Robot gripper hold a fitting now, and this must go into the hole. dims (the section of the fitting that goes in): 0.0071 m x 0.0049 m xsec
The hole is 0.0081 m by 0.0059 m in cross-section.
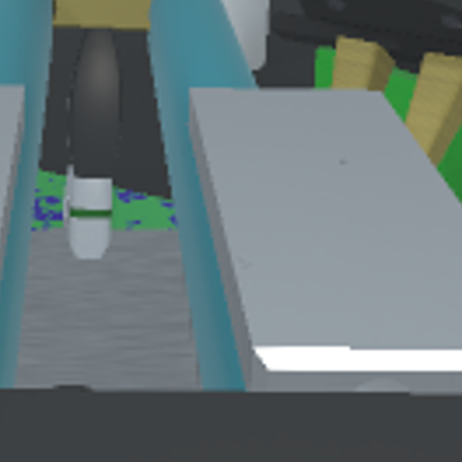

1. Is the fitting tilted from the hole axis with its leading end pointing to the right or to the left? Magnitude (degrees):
Left, 1°
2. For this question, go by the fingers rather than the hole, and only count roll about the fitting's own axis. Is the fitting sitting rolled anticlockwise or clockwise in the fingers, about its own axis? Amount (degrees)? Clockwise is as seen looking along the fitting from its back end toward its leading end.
Can't tell exactly from this view: probably between 9° clockwise and 27° anticlockwise. I'd look again from closer, or from another side.
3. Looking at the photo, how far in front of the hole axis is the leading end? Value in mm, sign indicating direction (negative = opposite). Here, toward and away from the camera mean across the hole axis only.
0
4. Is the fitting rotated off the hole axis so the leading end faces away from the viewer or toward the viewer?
Toward
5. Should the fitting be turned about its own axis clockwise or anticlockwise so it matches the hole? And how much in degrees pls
Can't tell exactly from this view: probably between 30° clockwise and 6° anticlockwise. A closer look or another angle would help.
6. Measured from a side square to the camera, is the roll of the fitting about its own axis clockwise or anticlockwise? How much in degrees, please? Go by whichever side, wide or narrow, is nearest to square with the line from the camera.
Can't tell exactly from this view: somewhere between 19° clockwise and 17° anticlockwise. A closer look or another angle would help.
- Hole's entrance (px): (72, 395)
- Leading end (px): (88, 257)
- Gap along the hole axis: 26 mm
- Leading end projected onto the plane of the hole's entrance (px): (84, 395)
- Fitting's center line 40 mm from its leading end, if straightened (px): (93, 28)
